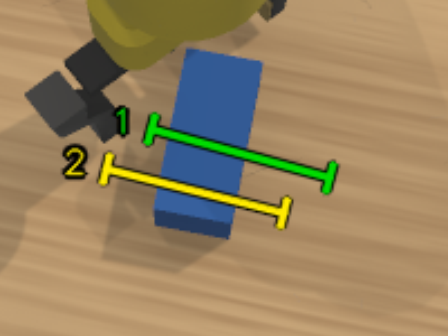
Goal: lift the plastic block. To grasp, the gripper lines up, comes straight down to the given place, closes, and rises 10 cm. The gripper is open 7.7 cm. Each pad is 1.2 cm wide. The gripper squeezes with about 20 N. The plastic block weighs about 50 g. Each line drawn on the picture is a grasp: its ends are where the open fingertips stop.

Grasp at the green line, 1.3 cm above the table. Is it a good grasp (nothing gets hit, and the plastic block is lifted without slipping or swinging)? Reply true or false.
true
